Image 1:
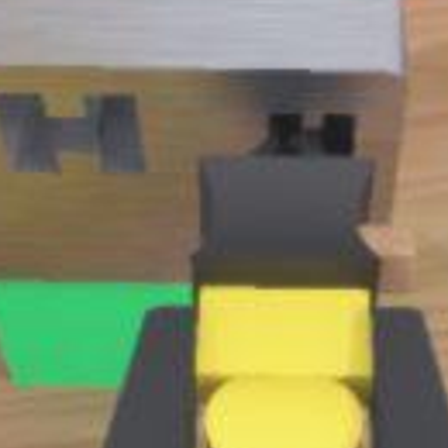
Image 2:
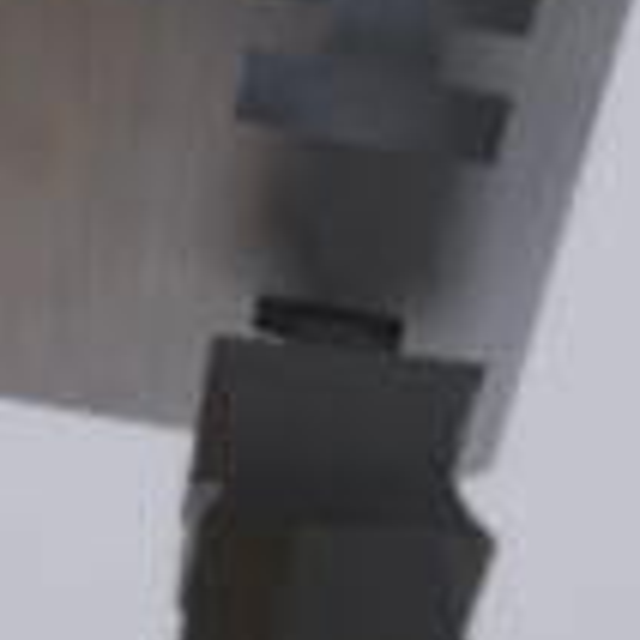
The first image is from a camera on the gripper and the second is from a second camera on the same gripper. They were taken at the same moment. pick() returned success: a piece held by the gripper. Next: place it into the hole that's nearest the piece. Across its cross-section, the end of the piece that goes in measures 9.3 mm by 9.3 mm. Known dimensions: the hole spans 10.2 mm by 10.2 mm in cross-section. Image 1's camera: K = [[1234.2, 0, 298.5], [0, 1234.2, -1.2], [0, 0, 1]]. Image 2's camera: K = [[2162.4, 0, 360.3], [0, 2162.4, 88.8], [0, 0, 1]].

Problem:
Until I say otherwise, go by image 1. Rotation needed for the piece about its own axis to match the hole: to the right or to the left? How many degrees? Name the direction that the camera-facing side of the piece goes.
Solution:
Left, 1°

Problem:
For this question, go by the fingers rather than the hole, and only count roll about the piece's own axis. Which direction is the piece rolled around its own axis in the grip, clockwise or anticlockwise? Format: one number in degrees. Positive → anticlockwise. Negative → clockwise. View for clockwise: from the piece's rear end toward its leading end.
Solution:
-1

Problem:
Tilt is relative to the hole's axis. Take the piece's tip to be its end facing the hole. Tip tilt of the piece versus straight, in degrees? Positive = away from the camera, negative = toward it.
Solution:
+7°

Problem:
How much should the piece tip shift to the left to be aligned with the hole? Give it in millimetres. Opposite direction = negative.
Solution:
-3.2

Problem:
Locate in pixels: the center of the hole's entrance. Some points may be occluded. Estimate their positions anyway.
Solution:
(311,139)

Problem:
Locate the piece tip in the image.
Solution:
(285,146)

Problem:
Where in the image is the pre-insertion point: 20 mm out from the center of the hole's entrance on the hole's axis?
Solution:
(310,287)

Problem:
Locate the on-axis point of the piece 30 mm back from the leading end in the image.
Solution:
(283,366)

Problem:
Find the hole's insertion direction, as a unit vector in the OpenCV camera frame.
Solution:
[0.01, -0.76, 0.65]

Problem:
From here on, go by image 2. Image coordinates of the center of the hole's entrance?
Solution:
(321,356)

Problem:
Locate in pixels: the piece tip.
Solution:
(329,340)

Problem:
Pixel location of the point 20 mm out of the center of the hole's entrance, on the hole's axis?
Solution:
(283,589)

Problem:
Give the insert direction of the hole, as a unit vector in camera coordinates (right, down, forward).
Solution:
[0.11, -0.65, 0.75]

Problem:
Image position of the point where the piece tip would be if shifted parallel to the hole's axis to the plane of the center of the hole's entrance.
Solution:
(331,327)

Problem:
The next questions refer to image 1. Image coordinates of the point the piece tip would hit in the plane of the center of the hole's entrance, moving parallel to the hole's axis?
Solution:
(285,137)
